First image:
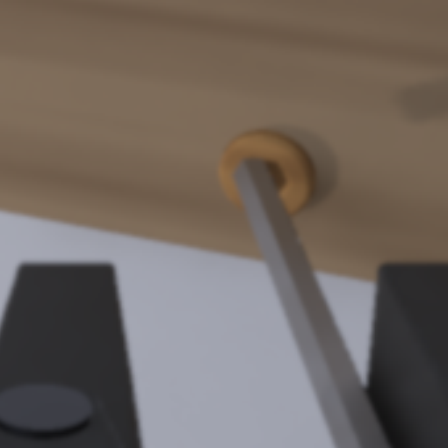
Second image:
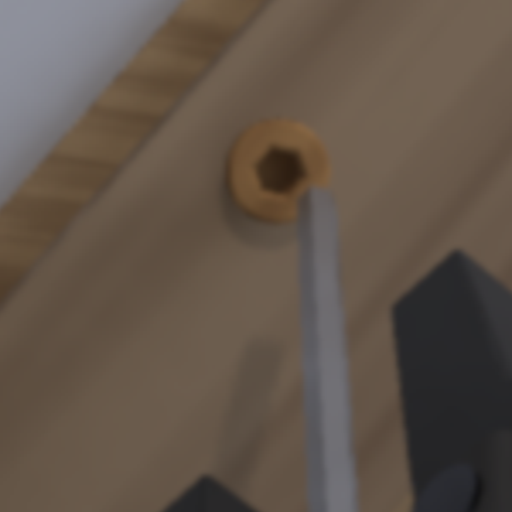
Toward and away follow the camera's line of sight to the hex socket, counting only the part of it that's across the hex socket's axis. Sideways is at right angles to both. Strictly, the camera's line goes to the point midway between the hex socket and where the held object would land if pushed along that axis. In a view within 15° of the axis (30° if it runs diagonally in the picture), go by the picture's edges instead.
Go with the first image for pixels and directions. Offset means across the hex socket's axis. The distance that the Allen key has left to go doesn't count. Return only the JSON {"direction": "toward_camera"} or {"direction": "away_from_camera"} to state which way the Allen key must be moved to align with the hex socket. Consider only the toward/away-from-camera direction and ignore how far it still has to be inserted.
{"direction": "away_from_camera"}
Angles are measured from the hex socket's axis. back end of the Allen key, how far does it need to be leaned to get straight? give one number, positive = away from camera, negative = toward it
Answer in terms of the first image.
+22°
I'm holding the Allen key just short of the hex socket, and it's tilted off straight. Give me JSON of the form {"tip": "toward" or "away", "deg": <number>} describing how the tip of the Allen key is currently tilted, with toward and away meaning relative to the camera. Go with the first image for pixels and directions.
{"tip": "away", "deg": 22}
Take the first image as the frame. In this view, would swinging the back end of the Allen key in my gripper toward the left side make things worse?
No
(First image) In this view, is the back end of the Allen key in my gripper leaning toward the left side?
No
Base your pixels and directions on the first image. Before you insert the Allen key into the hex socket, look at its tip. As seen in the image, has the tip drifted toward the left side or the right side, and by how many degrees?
The left side, 16 degrees
